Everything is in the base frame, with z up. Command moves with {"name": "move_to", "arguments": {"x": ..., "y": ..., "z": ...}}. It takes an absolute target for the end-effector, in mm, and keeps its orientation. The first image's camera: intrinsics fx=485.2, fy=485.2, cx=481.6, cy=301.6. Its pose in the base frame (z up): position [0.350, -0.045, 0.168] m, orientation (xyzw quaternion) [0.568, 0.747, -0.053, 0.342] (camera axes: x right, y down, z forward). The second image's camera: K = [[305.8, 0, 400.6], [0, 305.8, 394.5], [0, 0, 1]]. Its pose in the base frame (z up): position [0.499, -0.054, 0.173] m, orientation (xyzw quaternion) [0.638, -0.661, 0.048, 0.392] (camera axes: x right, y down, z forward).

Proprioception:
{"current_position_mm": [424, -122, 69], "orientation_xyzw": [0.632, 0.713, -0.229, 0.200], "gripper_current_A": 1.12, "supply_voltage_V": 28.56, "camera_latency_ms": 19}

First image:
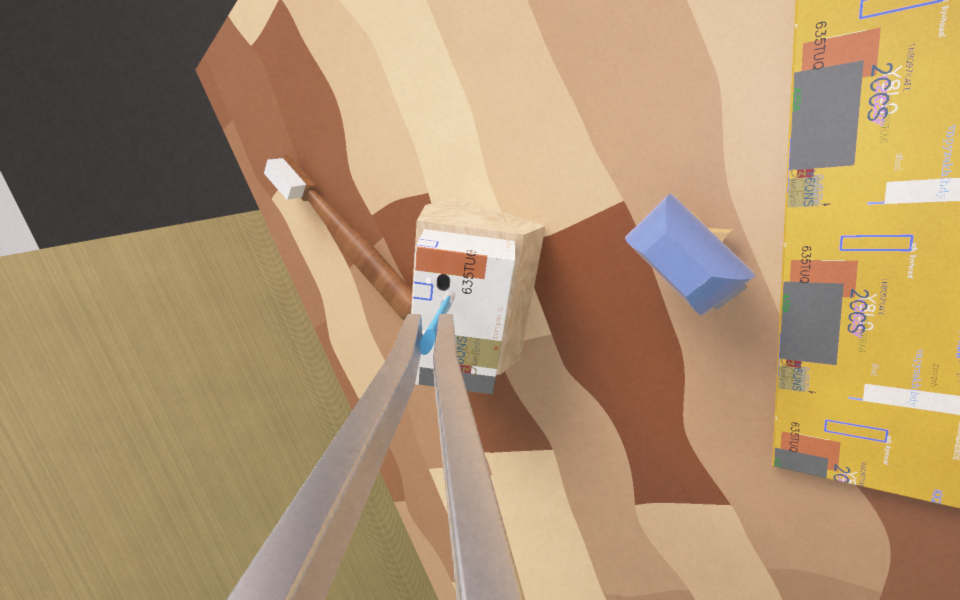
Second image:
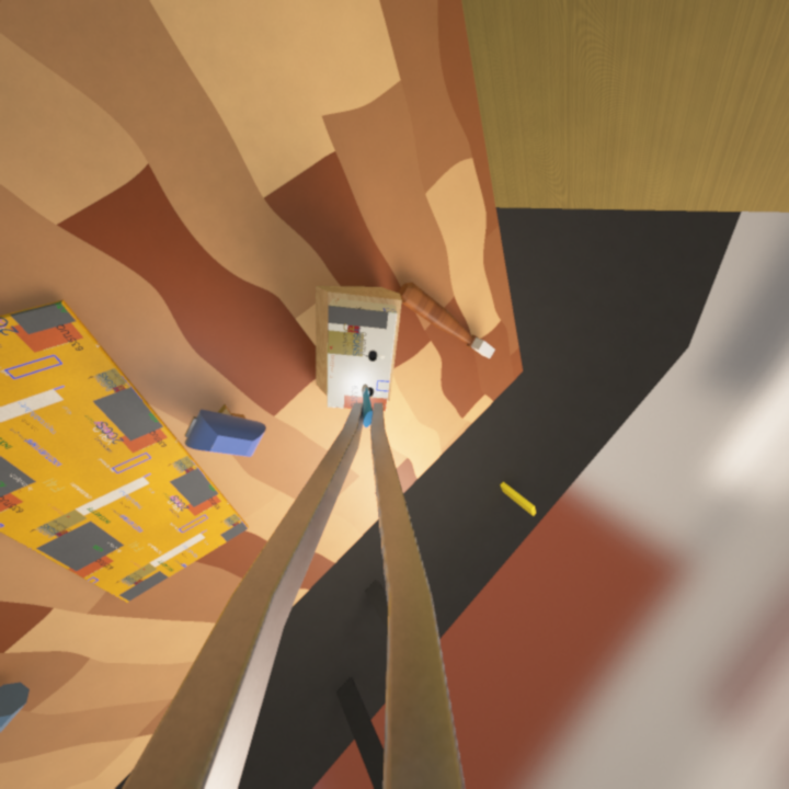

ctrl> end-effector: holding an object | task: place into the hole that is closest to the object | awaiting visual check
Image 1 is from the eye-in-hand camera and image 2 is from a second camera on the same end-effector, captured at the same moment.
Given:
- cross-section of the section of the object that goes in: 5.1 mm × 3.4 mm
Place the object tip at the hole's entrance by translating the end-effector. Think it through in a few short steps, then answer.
Now at [424, -122, 69]
Move by [-4, -4, -1]
x: 424 - 4 = 420
y: -122 - 4 = -126
z: 69 - 1 = 68
Final answer: {"name": "move_to", "arguments": {"x": 420, "y": -126, "z": 68}}
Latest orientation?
[0.632, 0.713, -0.229, 0.200]
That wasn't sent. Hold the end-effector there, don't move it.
{"name": "move_to", "arguments": {"x": 424, "y": -122, "z": 69}}
